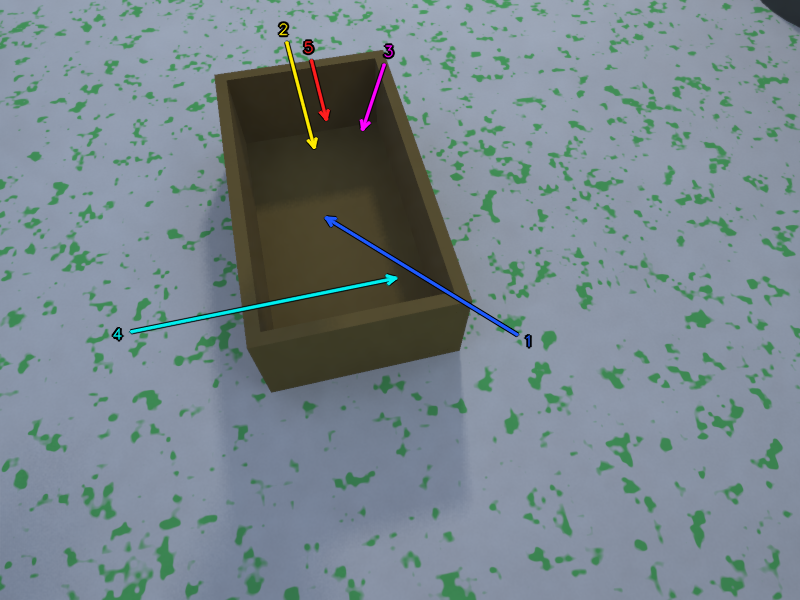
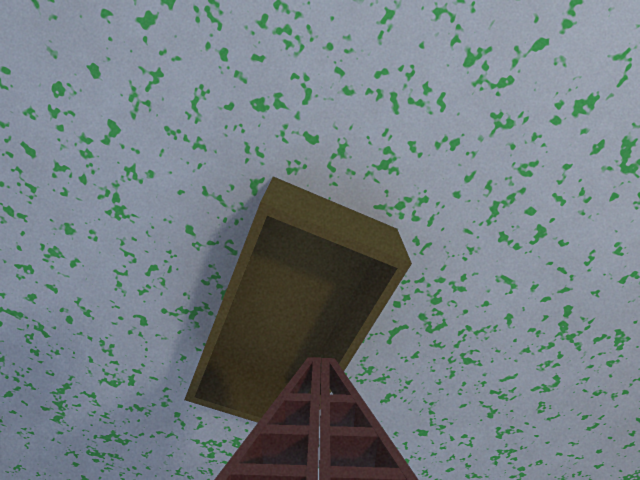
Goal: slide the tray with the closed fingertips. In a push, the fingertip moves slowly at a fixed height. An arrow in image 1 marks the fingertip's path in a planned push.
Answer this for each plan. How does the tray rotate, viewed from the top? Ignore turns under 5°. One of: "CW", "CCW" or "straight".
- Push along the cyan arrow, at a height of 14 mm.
CCW
